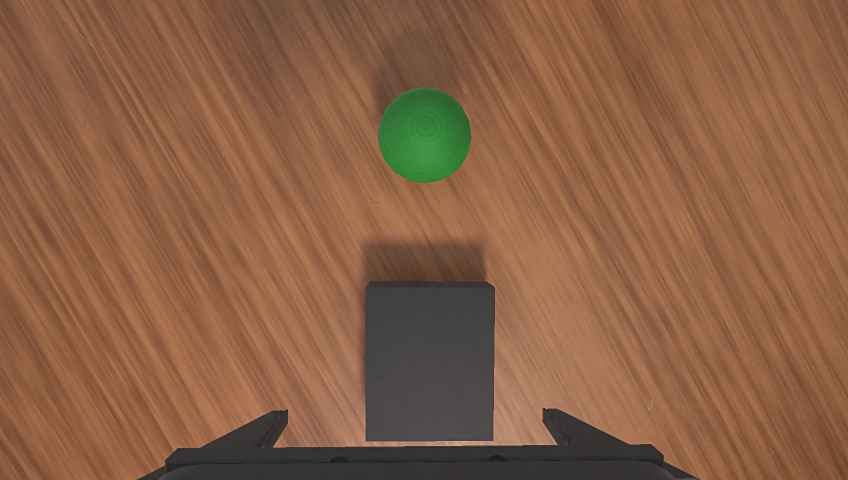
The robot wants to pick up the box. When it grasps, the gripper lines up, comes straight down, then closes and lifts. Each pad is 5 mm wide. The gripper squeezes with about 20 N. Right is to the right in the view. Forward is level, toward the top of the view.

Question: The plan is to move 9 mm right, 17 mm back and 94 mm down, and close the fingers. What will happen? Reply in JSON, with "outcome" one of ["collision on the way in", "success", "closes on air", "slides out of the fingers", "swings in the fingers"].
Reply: {"outcome": "closes on air"}
